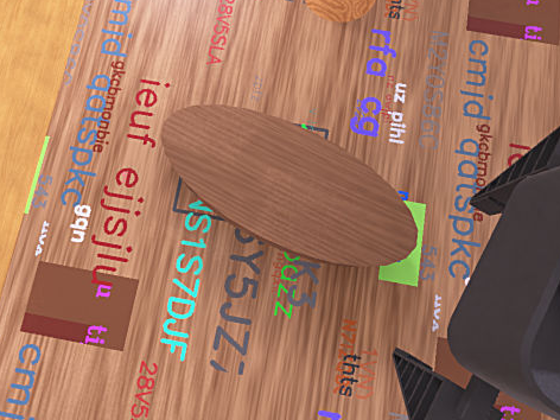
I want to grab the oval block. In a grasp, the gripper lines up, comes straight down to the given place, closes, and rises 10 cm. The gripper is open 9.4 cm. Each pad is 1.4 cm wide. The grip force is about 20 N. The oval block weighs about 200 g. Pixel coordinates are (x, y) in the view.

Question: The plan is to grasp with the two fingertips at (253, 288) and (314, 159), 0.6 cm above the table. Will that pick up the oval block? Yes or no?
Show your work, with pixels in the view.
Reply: Way in: a finger hits the oval block at (332, 151).
Answer: No
